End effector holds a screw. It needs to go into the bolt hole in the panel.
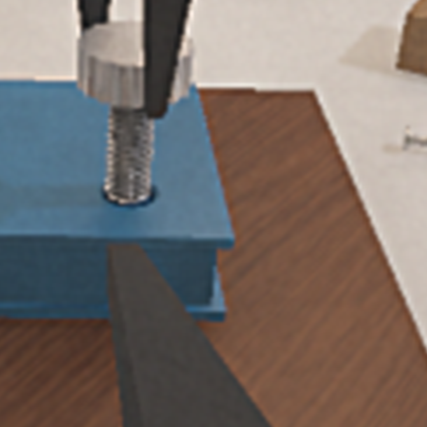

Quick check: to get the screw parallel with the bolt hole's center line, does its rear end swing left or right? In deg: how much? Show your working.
Tip at x=127, y=192
30 mm back along its center line: x=133, y=89
If it were straight, that would be at x=133, y=90
The difference has a component of 0.8 px left
At about 3.97 px/mm, that's 0.8 / 3.97 = 0.2 mm
Its rear end leans asin(0.2 / 30) = 0° that way
=> 0°
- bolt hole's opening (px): x=129, y=192
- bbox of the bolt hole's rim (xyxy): [104, 179, 154, 205]
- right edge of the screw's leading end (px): x=148, y=193
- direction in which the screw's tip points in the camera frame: [-0.01, 0.86, 0.51]
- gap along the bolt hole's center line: 0.2 mm
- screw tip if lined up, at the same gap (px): x=129, y=191
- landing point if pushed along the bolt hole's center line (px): x=127, y=193
